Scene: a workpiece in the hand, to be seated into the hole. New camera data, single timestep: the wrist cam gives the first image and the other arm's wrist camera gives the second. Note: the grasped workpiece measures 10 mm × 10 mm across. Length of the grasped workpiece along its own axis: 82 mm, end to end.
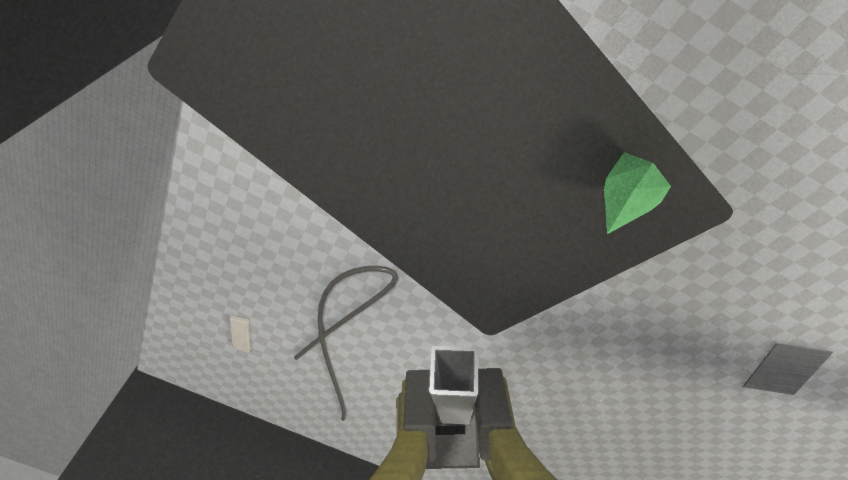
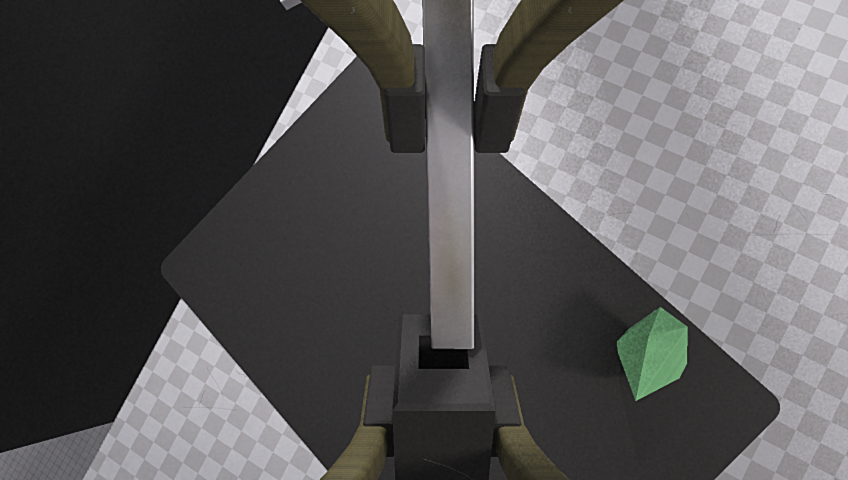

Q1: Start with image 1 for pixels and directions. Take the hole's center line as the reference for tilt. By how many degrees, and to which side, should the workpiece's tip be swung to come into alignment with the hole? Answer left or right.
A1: 2 degrees, left

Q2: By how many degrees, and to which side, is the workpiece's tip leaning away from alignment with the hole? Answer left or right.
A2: 2 degrees, right

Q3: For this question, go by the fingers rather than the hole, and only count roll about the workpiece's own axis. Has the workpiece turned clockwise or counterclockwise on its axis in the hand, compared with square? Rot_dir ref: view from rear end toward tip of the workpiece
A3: clockwise

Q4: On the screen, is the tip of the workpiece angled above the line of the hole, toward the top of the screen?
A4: No

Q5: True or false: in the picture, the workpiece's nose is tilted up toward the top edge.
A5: False

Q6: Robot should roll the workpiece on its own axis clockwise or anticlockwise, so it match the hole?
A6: anticlockwise

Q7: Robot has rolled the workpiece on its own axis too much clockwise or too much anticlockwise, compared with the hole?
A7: clockwise

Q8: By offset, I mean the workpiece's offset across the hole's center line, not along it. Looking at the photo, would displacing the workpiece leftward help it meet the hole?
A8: Yes

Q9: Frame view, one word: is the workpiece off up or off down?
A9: up

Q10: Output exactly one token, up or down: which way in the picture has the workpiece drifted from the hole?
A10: up
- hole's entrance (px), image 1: x=448, y=417
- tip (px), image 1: x=455, y=408
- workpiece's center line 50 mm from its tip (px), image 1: x=454, y=390
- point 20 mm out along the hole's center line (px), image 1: x=449, y=426
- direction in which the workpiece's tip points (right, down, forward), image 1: [0.06, 0.40, 0.92]
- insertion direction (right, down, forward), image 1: [0.02, 0.19, 0.98]
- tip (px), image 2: x=452, y=338
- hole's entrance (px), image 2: x=443, y=351
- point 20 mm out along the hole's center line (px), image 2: x=444, y=282
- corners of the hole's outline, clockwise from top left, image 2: x=418, y=335, x=465, y=335, x=469, y=368, x=418, y=368
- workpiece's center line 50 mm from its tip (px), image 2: x=450, y=129
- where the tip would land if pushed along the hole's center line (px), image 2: x=452, y=342
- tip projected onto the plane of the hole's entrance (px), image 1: x=455, y=408
